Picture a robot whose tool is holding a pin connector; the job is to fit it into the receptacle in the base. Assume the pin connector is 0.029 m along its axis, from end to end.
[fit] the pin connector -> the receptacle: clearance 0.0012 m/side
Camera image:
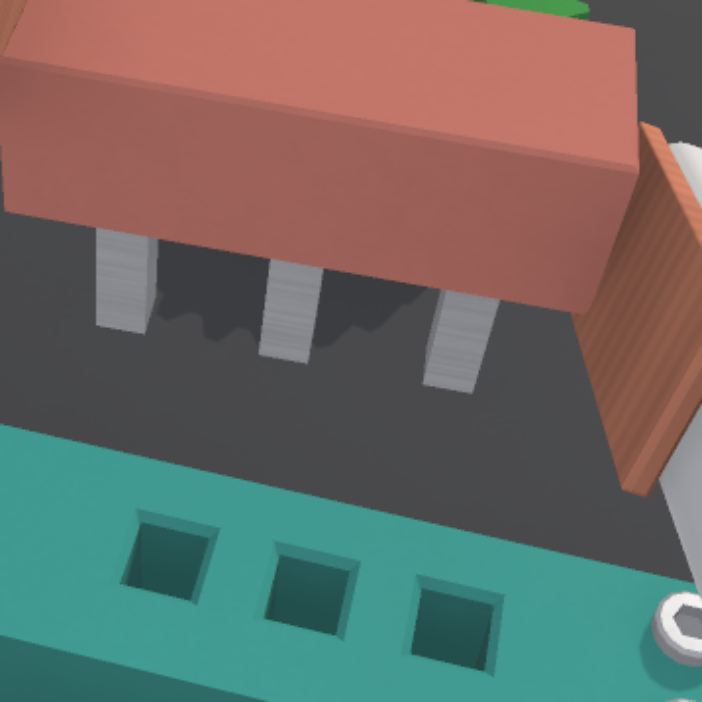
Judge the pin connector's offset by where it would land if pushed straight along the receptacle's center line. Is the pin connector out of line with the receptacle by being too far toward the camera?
No
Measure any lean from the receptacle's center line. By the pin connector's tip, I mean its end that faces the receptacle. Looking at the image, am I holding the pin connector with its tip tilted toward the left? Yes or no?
Yes
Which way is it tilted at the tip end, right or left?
left
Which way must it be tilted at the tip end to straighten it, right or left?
right
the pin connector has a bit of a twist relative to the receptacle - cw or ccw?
ccw
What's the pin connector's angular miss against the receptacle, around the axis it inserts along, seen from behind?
4 degrees counterclockwise
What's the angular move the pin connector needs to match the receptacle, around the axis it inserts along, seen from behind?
4 degrees clockwise
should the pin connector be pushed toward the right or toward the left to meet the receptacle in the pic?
toward the right
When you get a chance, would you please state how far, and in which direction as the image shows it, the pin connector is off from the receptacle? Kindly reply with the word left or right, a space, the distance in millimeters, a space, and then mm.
left 3.8 mm
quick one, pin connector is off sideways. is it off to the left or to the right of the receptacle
to the left
